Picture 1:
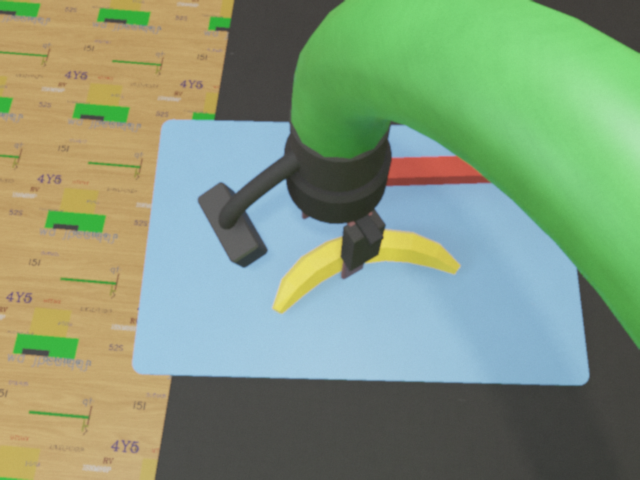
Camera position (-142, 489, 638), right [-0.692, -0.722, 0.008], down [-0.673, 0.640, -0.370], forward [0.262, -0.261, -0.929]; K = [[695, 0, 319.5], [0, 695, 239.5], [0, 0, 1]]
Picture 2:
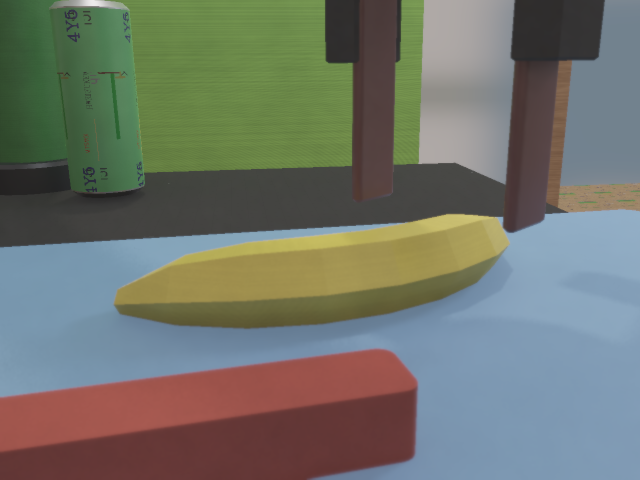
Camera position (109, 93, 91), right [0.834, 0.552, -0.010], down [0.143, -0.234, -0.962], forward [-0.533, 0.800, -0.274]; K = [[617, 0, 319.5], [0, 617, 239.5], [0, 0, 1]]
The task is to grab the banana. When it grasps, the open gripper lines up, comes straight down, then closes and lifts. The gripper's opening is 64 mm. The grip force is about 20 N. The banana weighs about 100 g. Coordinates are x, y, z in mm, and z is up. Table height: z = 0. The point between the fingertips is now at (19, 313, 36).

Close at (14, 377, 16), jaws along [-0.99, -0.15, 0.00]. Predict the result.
It slips out of the fingers as they lift.
